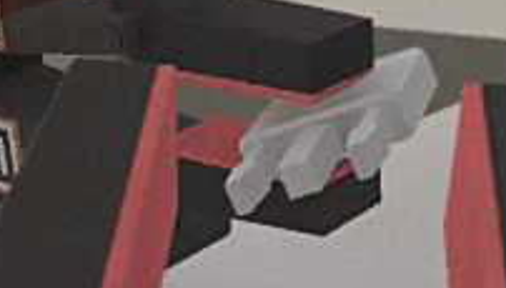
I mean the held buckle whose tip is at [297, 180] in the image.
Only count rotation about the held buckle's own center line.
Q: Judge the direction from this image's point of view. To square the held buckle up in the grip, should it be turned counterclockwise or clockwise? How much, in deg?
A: Clockwise, 19.0°
